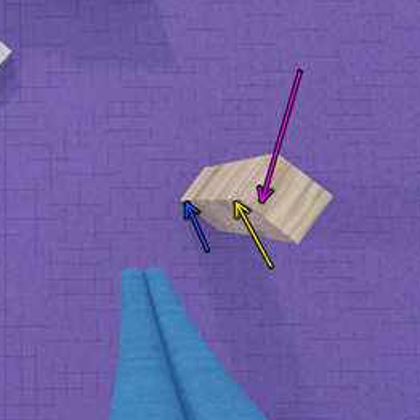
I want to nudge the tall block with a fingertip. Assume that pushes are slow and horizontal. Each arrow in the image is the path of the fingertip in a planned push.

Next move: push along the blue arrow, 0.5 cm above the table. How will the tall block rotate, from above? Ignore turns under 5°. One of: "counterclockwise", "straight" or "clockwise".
clockwise

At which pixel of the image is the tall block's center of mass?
(242, 198)

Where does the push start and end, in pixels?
From (207, 250) to (186, 203)
